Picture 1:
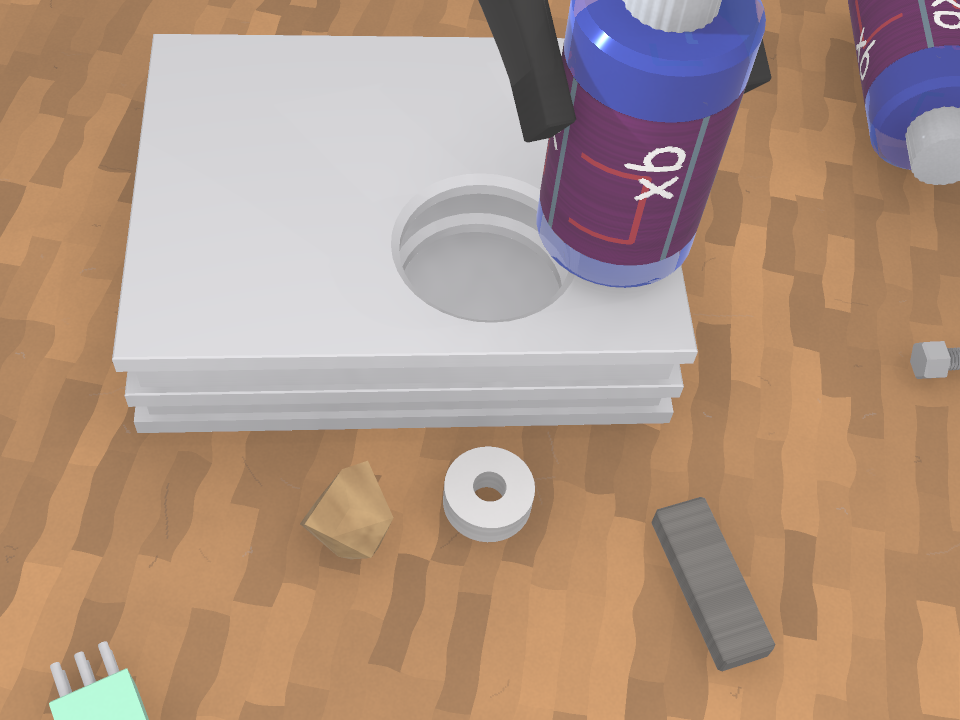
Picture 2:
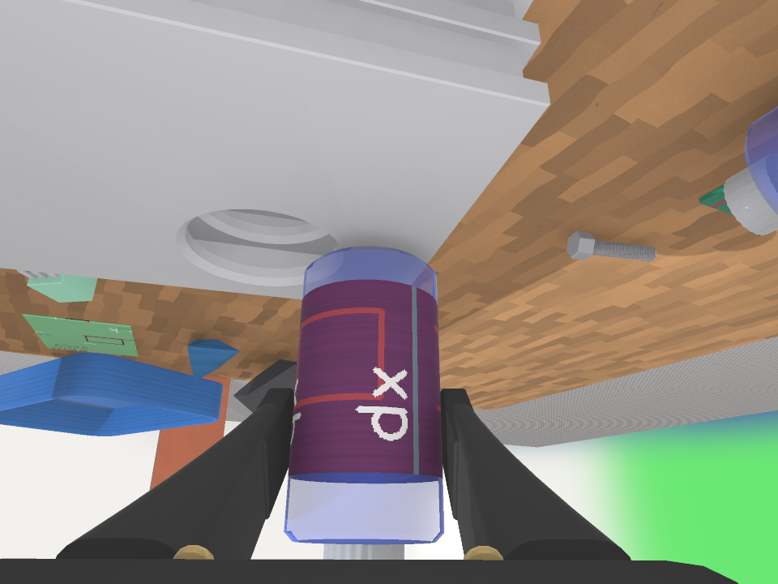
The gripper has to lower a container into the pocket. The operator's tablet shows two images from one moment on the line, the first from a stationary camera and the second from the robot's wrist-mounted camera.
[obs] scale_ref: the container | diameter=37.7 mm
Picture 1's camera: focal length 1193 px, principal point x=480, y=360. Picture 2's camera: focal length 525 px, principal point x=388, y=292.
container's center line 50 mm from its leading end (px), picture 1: x=652, y=74
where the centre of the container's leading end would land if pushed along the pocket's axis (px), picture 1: x=611, y=238
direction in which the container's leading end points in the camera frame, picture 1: [-0.06, 0.54, 0.84]
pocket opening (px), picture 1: x=485, y=244
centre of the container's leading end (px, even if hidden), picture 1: x=613, y=229
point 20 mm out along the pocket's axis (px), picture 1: x=492, y=189
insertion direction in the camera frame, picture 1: [-0.07, 0.54, 0.84]
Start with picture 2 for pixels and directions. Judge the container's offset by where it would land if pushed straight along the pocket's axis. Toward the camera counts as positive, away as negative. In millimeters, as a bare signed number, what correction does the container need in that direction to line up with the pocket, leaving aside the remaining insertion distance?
1.8
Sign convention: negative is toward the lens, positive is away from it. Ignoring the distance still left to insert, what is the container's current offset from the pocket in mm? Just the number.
1.8
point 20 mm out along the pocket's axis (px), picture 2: x=254, y=320
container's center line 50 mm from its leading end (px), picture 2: x=366, y=455
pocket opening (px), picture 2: x=262, y=253
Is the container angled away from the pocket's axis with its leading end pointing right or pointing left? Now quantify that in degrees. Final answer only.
0°
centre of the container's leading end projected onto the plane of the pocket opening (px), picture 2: x=370, y=263
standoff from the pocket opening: 3.3 mm
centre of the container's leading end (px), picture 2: x=370, y=274
